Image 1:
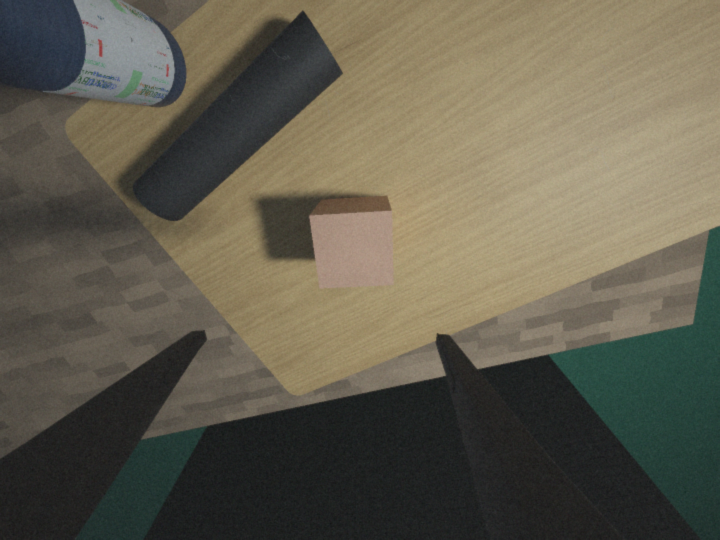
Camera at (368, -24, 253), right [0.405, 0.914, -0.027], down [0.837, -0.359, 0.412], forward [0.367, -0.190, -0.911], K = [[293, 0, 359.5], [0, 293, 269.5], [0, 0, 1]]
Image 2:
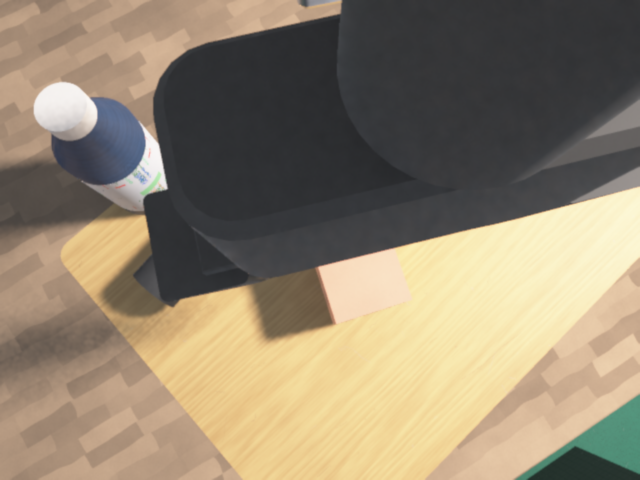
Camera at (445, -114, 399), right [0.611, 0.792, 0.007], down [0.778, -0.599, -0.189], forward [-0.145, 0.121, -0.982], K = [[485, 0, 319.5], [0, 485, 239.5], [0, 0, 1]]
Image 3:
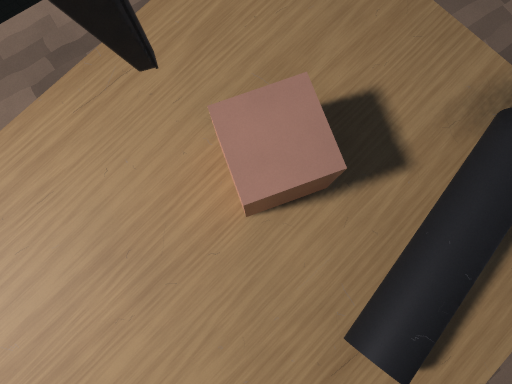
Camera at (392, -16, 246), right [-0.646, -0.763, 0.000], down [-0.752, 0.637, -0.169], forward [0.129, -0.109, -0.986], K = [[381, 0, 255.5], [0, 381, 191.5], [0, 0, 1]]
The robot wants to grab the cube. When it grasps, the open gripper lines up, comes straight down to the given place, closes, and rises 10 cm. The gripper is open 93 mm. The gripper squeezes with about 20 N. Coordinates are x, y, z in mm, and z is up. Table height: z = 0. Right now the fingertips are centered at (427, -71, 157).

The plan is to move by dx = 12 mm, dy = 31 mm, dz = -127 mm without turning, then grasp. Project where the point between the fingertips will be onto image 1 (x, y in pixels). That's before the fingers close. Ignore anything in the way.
(386, 236)

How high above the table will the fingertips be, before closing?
30 mm

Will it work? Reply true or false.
false
